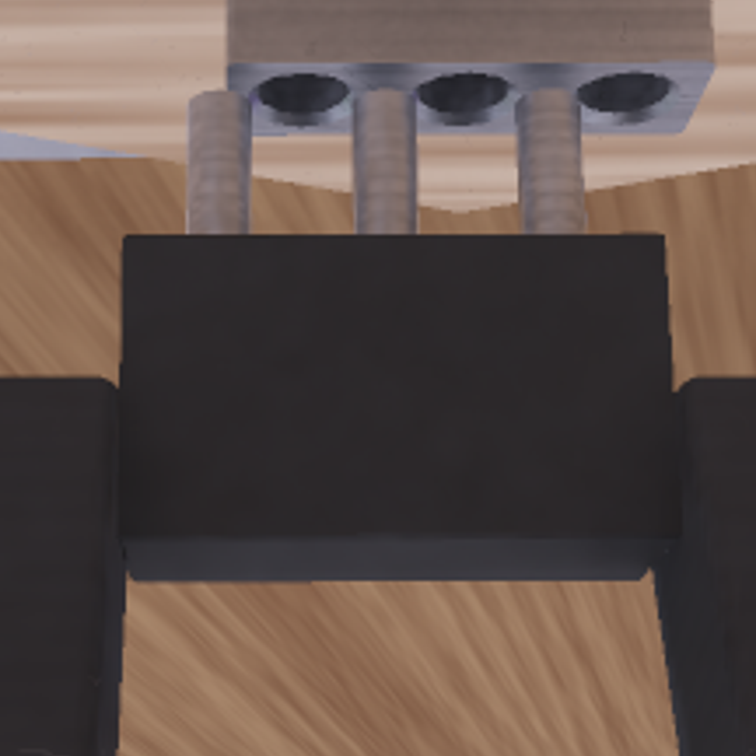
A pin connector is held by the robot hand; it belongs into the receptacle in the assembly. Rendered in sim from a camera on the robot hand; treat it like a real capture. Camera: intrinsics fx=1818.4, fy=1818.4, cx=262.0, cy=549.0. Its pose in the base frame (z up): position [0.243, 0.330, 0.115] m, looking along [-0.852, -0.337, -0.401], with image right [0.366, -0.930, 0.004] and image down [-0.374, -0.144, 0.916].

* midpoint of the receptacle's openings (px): [463, 100]
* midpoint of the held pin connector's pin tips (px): [383, 104]
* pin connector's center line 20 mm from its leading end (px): [389, 363]
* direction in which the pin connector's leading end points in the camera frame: [0.00, -0.97, 0.24]
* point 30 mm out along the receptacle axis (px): [476, 488]
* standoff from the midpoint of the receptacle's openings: 1.4 mm
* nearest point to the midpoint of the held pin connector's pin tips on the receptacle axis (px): [463, 117]
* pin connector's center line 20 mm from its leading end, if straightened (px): [389, 363]
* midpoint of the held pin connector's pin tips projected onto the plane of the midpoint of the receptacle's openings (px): [383, 87]
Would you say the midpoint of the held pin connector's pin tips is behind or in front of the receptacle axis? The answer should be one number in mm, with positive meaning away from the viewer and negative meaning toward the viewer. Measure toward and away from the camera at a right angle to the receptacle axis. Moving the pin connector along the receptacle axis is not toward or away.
-2.6
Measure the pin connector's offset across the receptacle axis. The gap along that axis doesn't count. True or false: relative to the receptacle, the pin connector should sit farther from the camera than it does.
True
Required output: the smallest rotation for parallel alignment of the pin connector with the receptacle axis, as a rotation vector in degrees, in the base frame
[0, 0, 0]
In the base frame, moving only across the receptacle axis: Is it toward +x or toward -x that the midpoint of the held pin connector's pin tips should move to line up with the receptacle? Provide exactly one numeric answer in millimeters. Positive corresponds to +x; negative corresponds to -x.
0.4
